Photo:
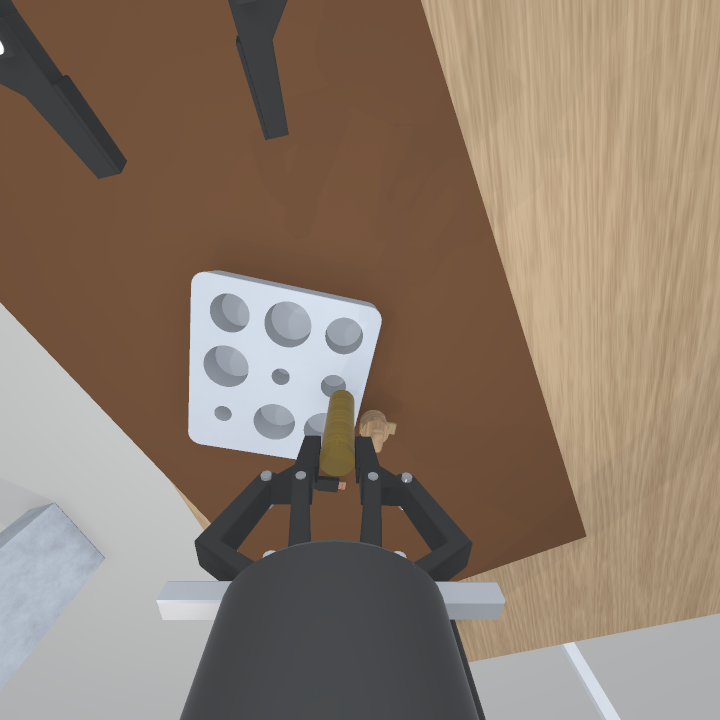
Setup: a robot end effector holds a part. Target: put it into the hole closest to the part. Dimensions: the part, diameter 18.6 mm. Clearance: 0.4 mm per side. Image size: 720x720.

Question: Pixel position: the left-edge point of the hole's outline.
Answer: x=320, y=386
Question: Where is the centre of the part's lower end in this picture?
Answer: x=341, y=401
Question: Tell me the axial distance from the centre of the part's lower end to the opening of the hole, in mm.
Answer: 7.9 mm
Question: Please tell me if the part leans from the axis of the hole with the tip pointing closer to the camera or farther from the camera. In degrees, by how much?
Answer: Farther, 2°
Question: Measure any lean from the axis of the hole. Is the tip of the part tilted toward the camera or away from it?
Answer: away
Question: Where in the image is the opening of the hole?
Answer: x=333, y=386
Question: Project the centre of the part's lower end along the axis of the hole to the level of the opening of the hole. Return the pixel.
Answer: x=341, y=396
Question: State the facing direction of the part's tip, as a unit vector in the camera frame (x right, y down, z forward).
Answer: [0.02, -0.32, 0.95]
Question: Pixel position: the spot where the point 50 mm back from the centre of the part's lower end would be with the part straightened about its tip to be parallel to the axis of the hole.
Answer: x=341, y=441
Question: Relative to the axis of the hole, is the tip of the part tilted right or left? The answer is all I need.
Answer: Right
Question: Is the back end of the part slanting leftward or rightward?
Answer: It slants leftward.
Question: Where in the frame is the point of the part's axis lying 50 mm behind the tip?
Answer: x=338, y=439
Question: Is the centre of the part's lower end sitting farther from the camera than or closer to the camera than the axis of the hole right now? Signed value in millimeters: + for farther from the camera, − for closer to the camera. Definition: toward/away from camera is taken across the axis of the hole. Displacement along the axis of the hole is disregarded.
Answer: 8.1
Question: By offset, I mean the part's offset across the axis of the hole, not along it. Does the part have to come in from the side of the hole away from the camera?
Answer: Yes
